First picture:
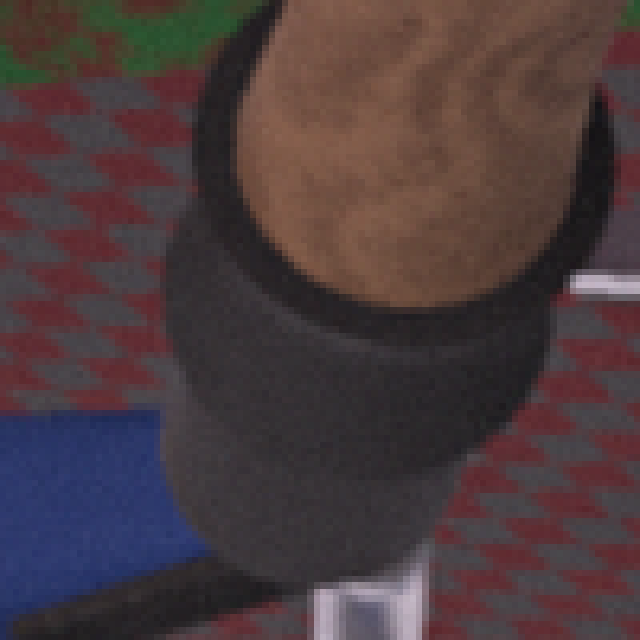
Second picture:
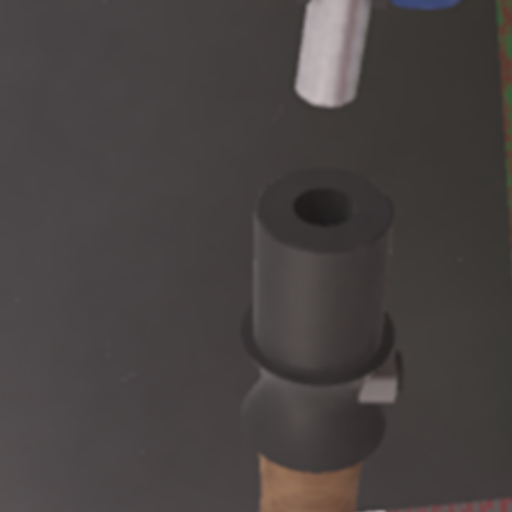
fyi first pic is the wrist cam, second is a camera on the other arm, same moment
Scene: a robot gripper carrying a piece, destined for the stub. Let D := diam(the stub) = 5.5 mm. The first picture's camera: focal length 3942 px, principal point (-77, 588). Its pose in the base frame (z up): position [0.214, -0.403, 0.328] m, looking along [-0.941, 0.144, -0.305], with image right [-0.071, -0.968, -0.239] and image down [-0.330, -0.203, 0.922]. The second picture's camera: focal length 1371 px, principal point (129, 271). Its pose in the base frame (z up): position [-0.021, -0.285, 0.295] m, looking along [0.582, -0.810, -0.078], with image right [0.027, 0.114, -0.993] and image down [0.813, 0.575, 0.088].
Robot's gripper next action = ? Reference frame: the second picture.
Swing the piece's back end 5° left and 7° closer to the camera, pivoting on its leading end. Shift the piece 2 mm left and 3 mm farther from the camera. Then slide it straight on.
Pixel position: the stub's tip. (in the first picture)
(375, 539)
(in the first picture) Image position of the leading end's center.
(308, 450)
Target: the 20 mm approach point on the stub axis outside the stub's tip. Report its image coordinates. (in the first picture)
(384, 413)
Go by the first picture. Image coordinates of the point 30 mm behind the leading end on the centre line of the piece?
(406, 146)
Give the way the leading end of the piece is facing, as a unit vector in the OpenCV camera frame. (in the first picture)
[-0.03, 0.34, 0.94]
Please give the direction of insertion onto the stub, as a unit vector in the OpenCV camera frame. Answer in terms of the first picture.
[0.09, 0.25, 0.96]
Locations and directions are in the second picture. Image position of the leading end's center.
(324, 206)
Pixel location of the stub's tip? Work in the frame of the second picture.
(325, 94)
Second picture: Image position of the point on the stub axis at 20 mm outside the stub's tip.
(297, 270)
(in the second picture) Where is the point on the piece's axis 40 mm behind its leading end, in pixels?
(309, 480)
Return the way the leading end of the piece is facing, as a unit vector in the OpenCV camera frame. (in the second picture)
[-0.05, -0.75, -0.66]
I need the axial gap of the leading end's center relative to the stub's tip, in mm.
10 mm
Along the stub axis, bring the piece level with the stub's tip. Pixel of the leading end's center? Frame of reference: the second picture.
(339, 111)
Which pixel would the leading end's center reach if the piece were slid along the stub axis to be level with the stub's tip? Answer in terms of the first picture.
(308, 513)
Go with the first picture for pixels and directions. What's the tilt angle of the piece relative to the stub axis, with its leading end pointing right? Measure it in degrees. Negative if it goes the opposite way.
-6
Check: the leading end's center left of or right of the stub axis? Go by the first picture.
left
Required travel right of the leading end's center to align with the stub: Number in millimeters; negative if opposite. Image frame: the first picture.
3
